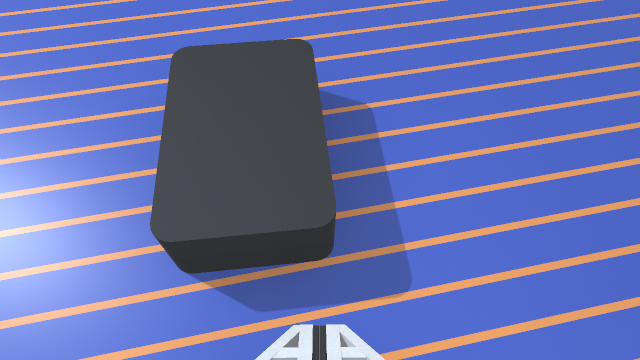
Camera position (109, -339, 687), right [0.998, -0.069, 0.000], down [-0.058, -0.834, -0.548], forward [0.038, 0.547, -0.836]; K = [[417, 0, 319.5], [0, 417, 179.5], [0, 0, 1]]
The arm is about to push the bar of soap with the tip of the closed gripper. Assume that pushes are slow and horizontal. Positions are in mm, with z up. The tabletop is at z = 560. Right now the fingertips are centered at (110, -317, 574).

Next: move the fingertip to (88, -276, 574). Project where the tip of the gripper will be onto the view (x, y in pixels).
(240, 213)

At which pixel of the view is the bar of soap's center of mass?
(248, 145)

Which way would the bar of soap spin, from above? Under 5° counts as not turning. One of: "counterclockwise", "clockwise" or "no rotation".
clockwise
